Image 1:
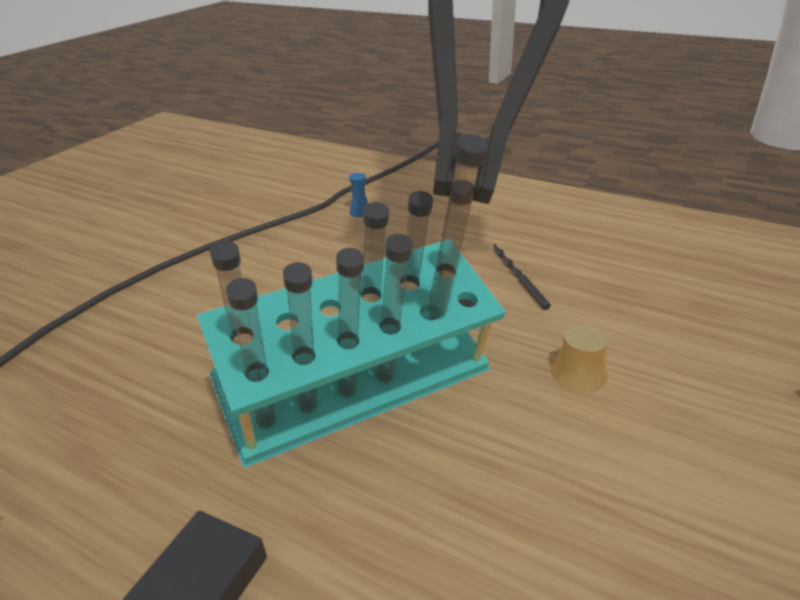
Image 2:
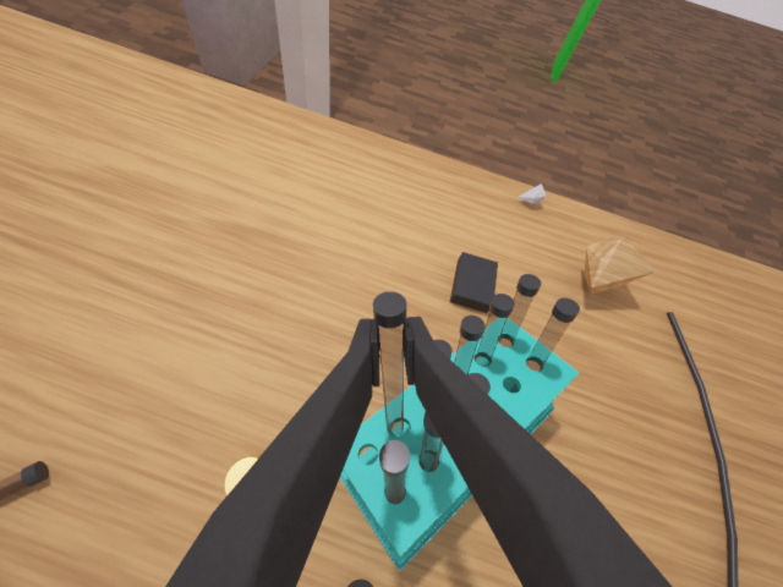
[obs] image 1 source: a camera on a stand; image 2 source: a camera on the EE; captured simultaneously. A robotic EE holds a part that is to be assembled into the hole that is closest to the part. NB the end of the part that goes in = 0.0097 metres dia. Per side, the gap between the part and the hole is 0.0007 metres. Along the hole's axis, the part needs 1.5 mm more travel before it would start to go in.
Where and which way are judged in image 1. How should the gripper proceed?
Swing the part's rear end 2° away from the camera, pivoting on its tip. Move the part 3.3 mm left and 0.8 mm toward the camera. Then push it straight in.
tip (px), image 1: (436, 310)
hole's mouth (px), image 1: (430, 312)
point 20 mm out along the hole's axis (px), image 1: (434, 286)
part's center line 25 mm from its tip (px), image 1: (443, 278)
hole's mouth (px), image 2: (401, 427)
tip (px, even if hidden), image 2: (395, 427)
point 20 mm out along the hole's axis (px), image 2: (401, 412)
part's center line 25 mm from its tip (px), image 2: (394, 407)
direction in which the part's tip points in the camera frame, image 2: [0.03, 0.69, 0.72]
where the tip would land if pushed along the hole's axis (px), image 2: (395, 428)
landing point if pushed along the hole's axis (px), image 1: (436, 312)

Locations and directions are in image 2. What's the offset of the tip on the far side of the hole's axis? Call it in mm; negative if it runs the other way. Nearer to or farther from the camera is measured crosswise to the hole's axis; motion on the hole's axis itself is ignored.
-1.0

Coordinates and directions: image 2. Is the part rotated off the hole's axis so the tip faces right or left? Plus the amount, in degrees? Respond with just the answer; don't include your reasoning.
1° right

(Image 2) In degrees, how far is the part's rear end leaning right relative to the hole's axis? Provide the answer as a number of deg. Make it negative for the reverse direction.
-1
